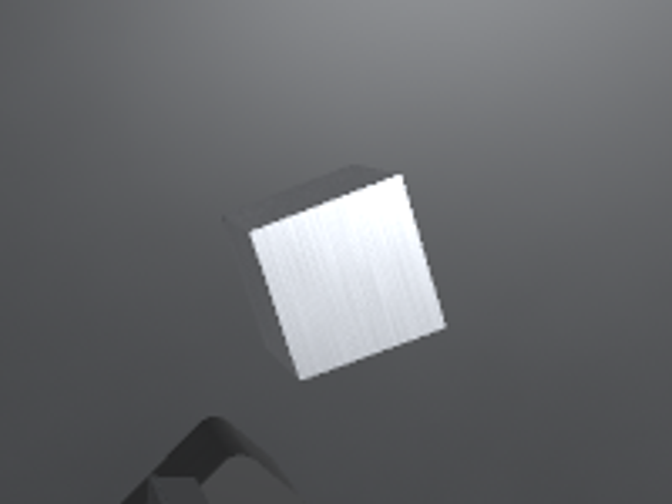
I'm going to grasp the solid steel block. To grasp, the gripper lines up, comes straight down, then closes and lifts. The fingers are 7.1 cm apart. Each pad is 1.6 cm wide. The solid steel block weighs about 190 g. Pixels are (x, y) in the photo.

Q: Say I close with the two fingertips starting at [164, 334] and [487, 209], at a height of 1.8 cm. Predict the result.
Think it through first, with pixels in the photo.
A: Way in: clear.
The fingers overlap it by 0.3 cm from their tips.
Width at the pads: 3.1 cm
Once gripped, the pads press on it head-on.
Weight: about 190 g
Center of mass: [327, 268], 0.2 cm horizontally from the middle of where it's gripped
The pads can hold that.
Answer: It's held firmly, and lifts cleanly.
